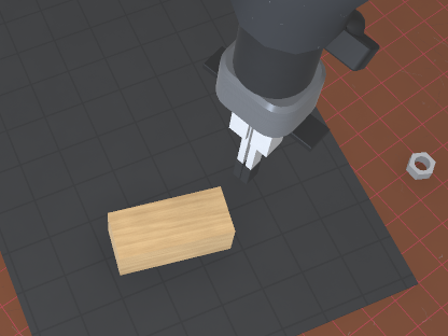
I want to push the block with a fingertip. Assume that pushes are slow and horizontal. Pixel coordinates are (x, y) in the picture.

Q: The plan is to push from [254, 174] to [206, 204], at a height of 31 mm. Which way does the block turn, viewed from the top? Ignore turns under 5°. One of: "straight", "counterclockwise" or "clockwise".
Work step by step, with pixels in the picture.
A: In the picture, it goes mostly left.
The center of mass is at [170, 231]. Projected to the push's height, it's at [170, 225].
The push's line passes through the center of mass.
Pushing left, through the center of mass, slides it with almost no turn.
Answer: straight
